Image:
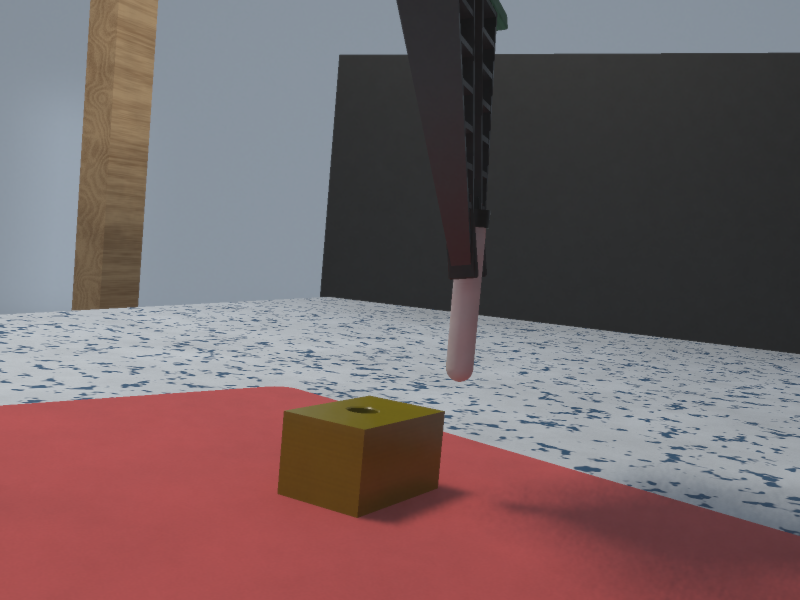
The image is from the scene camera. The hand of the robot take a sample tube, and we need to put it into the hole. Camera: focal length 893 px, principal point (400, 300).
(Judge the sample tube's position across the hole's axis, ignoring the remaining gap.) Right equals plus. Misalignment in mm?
30 mm
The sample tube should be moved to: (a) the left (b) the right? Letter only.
a
